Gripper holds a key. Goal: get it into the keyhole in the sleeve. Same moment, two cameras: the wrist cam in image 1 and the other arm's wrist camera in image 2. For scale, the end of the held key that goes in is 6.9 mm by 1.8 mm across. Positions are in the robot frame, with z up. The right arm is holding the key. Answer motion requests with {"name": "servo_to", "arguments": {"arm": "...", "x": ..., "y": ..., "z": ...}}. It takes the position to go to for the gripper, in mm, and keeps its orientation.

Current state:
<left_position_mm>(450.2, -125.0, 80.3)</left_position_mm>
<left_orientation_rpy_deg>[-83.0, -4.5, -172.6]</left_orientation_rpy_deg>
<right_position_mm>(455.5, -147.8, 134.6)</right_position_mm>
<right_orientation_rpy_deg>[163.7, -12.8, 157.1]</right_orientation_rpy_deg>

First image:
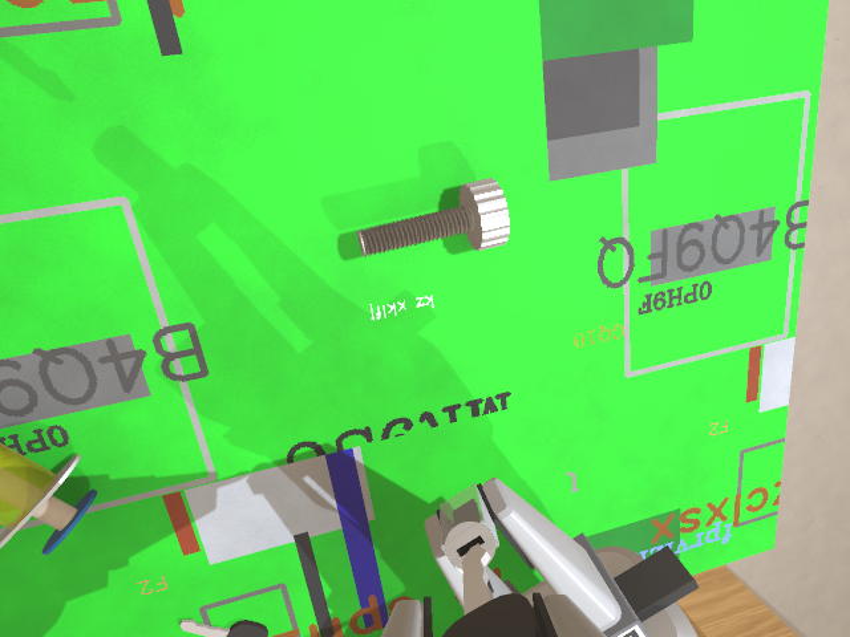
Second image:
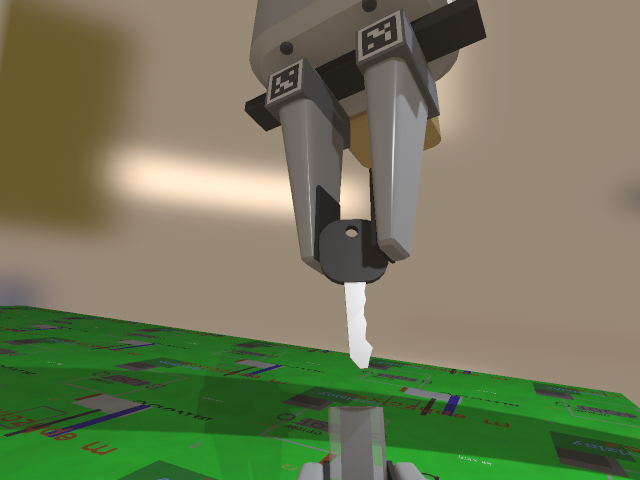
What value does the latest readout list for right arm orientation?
[163.7, -12.8, 157.1]

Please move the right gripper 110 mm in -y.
{"name": "servo_to", "arguments": {"arm": "right", "x": 455.5, "y": -257.8, "z": 134.6}}
